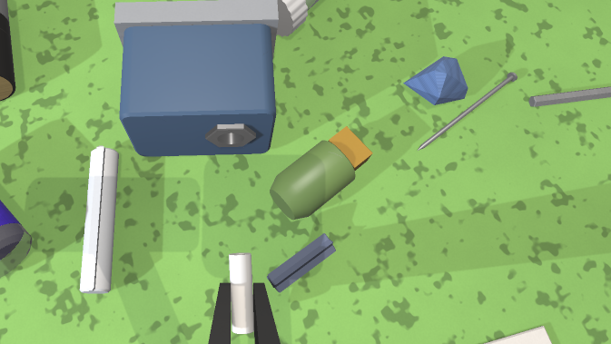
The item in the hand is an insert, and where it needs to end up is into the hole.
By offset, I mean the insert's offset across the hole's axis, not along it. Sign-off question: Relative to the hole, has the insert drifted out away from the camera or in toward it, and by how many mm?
Out away from the camera, 3 mm
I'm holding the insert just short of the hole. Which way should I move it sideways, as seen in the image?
Left.
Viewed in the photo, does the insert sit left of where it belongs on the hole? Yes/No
No
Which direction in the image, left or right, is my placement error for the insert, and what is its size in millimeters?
Right, 2 mm
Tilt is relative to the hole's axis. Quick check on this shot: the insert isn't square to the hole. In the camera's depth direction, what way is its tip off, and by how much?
Toward the camera, 16°
